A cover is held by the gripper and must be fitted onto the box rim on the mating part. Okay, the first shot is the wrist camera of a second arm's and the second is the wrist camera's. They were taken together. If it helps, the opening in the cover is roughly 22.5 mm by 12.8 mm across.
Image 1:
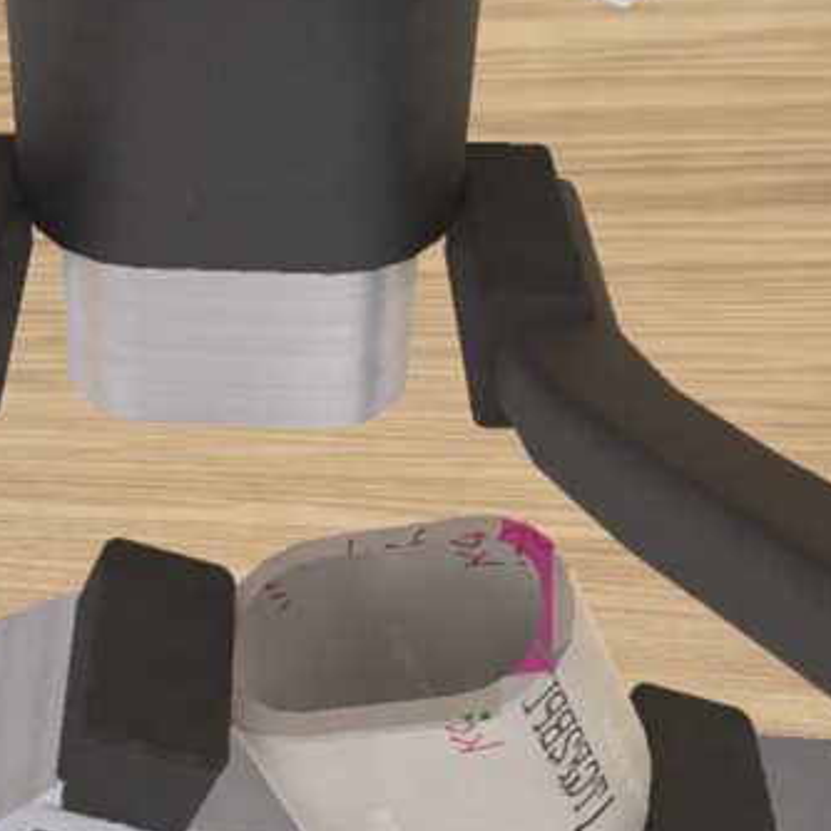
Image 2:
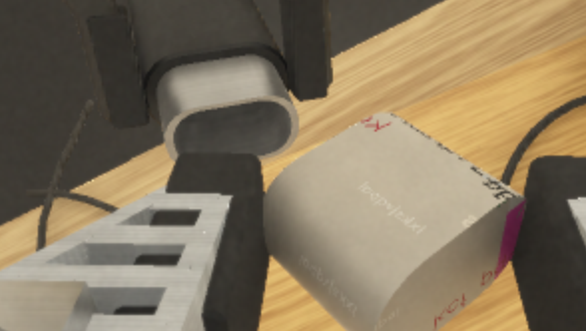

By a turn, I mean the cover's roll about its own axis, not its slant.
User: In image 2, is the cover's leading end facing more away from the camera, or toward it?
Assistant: Away
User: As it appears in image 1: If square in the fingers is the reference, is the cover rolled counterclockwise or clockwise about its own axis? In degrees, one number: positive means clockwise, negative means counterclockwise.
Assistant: 4
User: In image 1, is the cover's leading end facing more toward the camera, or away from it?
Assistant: Toward
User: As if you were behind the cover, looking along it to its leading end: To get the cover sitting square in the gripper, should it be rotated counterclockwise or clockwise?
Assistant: Clockwise
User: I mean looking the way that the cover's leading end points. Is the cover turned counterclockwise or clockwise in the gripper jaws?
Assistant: Counterclockwise
